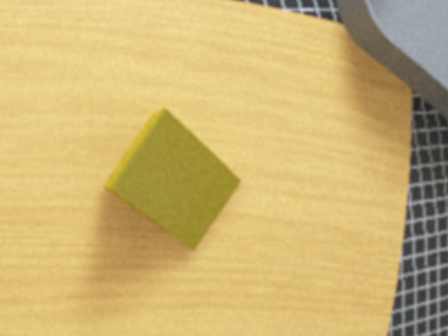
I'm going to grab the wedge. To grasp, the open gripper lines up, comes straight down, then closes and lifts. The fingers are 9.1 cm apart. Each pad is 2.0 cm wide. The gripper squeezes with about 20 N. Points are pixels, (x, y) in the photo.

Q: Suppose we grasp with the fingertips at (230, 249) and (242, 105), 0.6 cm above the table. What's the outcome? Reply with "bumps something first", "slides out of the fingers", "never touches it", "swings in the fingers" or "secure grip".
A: slides out of the fingers
